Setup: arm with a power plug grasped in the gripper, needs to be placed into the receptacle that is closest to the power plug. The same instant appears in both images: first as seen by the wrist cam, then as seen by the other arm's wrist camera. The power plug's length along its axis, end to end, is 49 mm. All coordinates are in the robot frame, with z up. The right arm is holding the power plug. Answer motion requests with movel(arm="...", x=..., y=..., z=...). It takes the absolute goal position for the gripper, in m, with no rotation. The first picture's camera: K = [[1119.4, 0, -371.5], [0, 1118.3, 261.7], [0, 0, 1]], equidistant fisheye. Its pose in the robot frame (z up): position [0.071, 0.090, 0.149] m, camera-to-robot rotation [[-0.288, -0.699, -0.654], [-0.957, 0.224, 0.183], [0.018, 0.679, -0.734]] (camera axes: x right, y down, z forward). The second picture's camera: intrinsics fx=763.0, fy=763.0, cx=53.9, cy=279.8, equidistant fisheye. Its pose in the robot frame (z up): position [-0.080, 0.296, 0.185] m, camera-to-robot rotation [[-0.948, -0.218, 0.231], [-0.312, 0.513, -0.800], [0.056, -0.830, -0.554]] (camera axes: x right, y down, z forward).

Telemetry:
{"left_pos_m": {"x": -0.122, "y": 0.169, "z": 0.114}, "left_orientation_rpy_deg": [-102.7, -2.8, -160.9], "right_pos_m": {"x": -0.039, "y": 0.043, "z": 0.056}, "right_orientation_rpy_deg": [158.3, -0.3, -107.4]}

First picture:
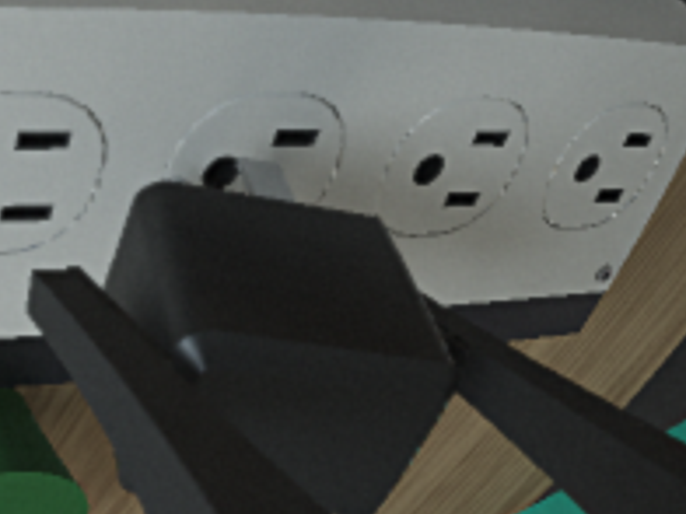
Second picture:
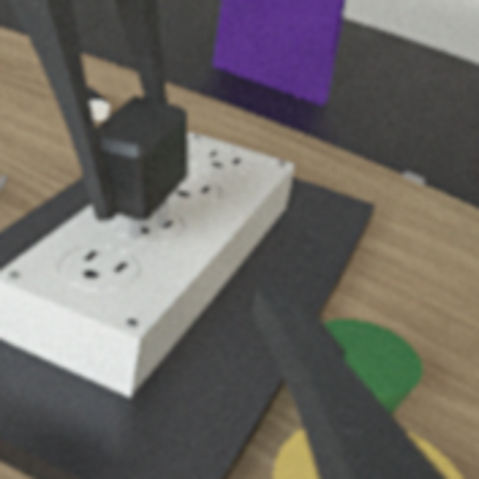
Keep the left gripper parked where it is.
movel(arm="left", x=-0.122, y=0.169, z=0.114)
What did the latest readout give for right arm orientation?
[158.3, -0.3, -107.4]
